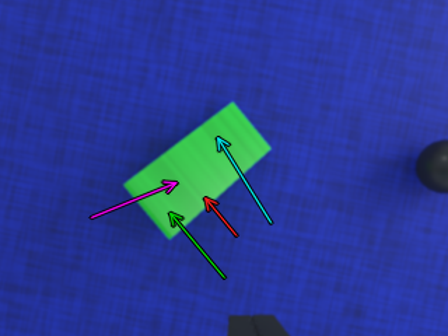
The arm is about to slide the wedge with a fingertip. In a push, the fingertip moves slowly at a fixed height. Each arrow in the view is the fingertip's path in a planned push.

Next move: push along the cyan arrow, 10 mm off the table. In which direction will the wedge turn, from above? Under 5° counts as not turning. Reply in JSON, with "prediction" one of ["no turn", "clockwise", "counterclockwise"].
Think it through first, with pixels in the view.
The push goes from [271, 222] to [218, 138].
In the view, it goes mostly up.
The center of mass is at [188, 178].
The push's line passes right of the center of mass.
Pushing up, right of the center of mass, turns it counterclockwise.
Answer: {"prediction": "counterclockwise"}
